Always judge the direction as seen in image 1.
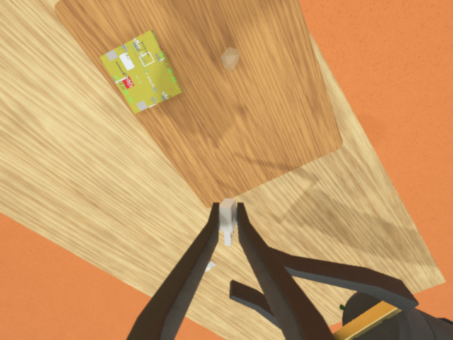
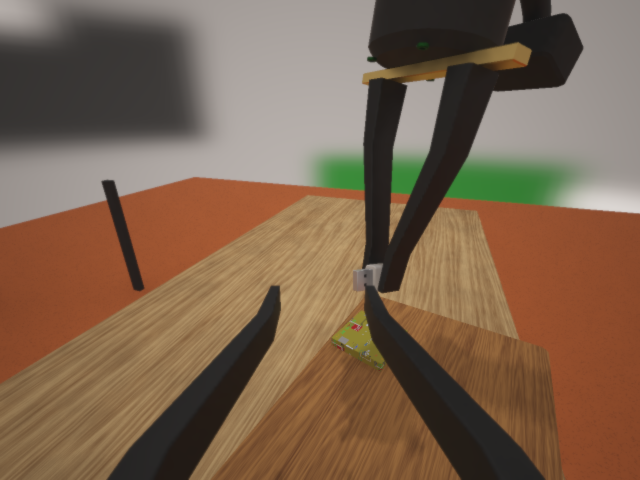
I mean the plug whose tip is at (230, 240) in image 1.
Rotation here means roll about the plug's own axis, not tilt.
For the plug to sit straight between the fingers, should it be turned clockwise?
no
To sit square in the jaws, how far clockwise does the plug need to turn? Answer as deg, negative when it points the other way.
-17
